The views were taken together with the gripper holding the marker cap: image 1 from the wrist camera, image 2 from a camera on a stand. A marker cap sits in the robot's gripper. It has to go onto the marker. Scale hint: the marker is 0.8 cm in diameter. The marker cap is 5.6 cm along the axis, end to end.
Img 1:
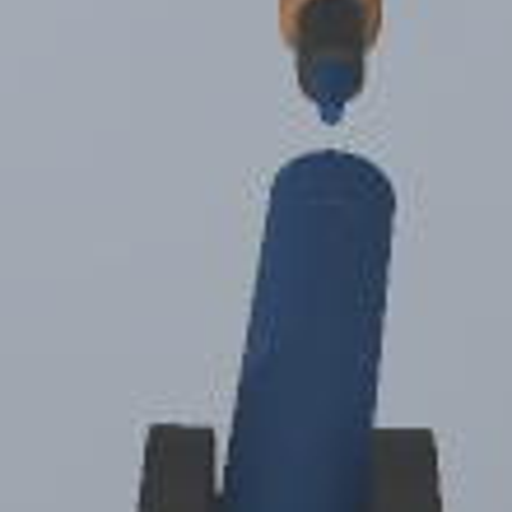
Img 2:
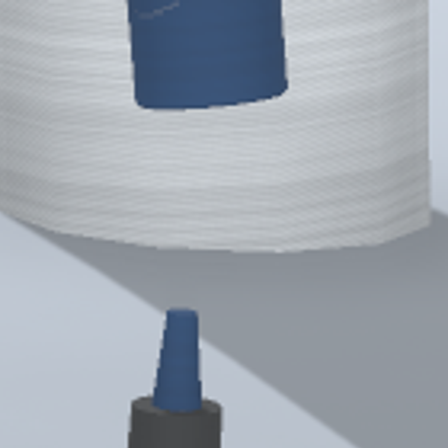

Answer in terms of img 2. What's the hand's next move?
Tilt the marker cap's rear end 8.0° to the right and 3.5° toward the viewer, pivoting on its leading end. Move the marker cap 1.3 mm to the left. Then guide it straight on.

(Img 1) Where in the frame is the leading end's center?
(332, 197)

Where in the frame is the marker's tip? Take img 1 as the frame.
(331, 114)

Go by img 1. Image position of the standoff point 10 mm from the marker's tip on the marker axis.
(331, 168)

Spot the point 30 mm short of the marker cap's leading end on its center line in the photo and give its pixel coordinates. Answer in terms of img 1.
(301, 433)

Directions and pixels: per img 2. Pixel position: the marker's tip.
(182, 311)

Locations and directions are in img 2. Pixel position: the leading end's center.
(211, 99)

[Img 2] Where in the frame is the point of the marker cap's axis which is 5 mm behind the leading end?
(206, 35)

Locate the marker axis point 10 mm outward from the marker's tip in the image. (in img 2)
(189, 187)

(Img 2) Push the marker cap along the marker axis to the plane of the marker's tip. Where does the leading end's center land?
(199, 312)

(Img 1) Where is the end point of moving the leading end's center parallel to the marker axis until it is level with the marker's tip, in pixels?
(332, 103)

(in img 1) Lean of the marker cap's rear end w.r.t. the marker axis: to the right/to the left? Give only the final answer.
Left
